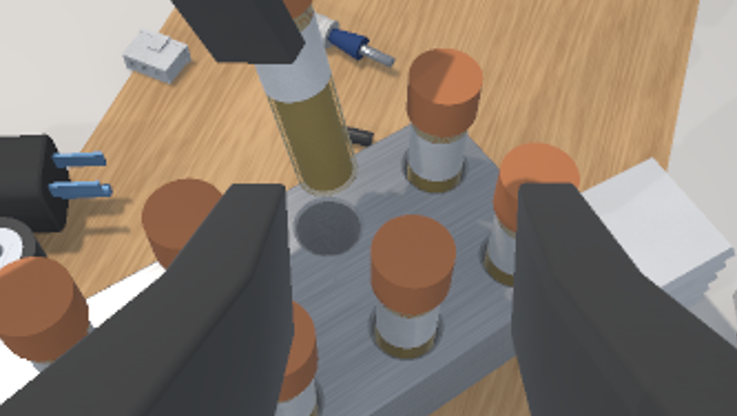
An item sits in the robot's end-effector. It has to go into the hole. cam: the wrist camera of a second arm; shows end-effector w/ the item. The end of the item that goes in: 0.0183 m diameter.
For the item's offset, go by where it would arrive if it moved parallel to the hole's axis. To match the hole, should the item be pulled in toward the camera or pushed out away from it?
Pulled in

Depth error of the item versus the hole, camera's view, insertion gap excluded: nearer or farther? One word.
farther

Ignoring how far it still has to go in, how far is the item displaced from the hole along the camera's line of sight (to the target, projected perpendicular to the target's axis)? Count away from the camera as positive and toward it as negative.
+3.2 mm

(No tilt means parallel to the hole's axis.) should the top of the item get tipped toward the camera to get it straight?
yes

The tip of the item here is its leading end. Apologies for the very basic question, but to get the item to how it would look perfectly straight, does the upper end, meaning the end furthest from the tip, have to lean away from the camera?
No

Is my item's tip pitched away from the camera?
No.

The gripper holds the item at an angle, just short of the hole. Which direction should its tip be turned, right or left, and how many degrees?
Left, 10 degrees
